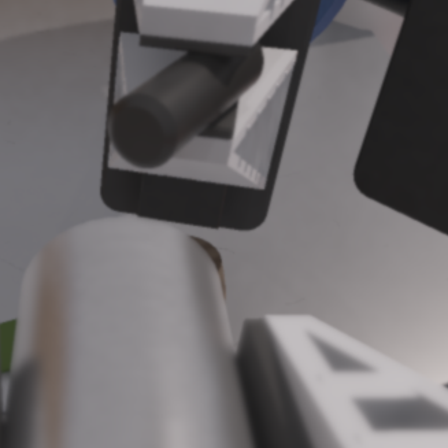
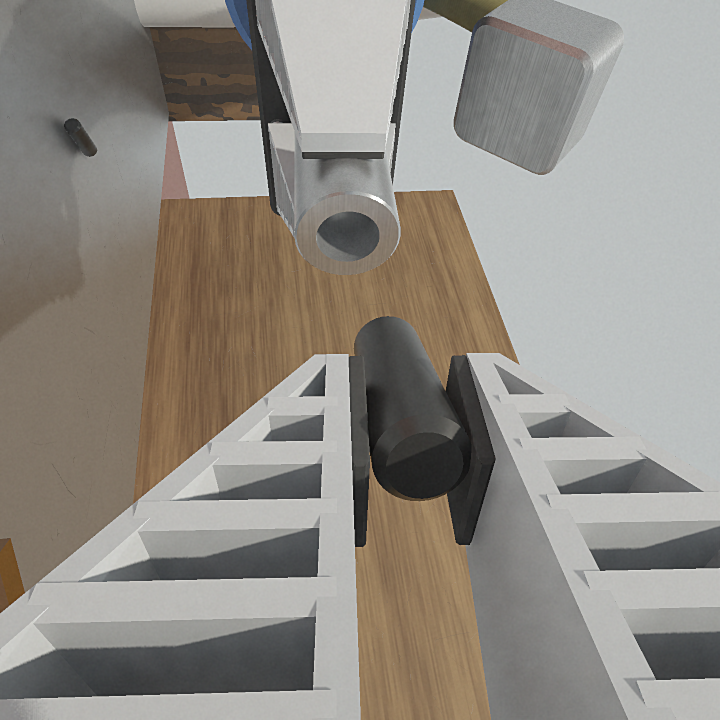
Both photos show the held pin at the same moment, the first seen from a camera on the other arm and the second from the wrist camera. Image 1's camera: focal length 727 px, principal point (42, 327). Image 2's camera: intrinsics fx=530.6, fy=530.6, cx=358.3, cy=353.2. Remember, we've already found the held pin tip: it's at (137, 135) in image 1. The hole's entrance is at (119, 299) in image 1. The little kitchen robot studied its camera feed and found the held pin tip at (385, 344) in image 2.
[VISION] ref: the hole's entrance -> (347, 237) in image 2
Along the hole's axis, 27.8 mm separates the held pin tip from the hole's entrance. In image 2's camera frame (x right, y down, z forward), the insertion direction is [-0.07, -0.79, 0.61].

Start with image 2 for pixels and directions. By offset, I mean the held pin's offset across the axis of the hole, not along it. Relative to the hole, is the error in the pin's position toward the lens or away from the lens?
Toward the lens

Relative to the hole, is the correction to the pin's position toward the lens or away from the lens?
Away from the lens

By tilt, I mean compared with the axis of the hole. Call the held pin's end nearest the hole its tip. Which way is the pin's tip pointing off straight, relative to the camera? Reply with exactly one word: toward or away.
away

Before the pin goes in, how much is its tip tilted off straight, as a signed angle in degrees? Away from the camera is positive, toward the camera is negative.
+30°
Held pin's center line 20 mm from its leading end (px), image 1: (202, 84)
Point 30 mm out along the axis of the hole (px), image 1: (114, 155)
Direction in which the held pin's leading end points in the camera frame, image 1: [-0.55, 0.53, -0.64]
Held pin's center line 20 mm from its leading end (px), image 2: (405, 406)
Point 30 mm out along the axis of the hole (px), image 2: (359, 367)
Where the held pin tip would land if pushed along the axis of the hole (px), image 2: (370, 226)
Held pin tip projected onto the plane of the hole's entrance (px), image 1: (148, 267)
